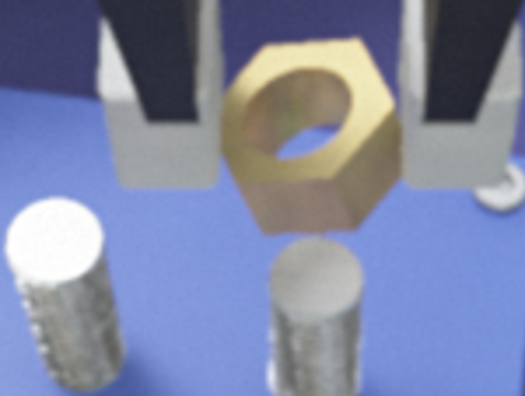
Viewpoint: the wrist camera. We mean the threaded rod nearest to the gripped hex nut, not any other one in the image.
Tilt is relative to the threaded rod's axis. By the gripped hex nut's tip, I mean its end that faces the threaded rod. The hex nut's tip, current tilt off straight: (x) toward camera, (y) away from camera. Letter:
x

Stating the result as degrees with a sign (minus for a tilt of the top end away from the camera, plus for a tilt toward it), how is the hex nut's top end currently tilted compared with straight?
-8°

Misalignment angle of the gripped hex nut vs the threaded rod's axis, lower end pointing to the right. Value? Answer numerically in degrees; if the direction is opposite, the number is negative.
17

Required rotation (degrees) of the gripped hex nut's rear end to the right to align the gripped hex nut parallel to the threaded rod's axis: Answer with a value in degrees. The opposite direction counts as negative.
17

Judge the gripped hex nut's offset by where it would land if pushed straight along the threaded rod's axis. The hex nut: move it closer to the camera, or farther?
Closer

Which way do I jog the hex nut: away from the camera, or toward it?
toward

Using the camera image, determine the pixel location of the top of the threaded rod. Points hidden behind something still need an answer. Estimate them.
(316, 276)

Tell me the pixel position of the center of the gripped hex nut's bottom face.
(324, 167)

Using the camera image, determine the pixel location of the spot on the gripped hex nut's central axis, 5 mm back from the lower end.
(308, 134)

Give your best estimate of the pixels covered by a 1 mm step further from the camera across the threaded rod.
8.8

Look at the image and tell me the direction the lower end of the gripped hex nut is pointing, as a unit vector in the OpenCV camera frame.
[0.29, 0.55, 0.78]

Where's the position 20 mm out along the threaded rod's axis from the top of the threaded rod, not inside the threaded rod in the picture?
(316, 173)

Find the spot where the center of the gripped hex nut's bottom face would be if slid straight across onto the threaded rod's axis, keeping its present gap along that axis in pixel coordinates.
(316, 206)

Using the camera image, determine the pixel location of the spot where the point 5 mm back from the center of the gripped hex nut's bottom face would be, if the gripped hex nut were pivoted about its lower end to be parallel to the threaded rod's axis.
(324, 139)
